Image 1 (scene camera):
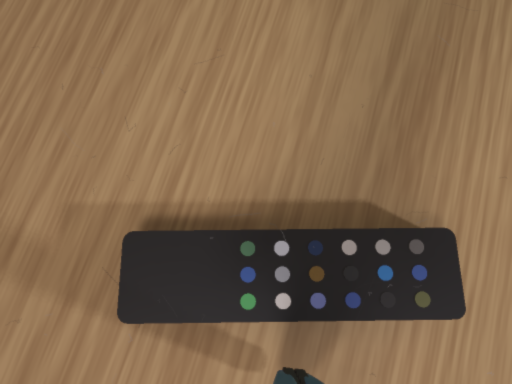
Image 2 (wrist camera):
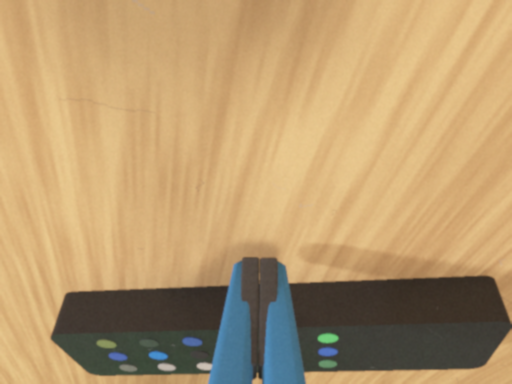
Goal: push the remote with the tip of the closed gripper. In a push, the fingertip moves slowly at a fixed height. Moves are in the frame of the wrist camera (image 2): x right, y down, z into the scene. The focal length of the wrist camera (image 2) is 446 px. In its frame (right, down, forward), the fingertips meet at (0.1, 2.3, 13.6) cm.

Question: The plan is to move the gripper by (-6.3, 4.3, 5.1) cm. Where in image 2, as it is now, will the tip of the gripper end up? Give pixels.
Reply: (107, 348)

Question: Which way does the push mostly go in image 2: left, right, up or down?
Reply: left

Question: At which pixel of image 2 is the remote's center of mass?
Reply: (273, 330)

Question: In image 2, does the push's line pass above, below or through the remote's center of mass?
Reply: Above it

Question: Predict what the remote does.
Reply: It slides, and turns counterclockwise by about 20° (seen from above).

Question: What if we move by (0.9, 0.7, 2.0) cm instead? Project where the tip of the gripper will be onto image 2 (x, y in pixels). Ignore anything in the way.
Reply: (284, 277)
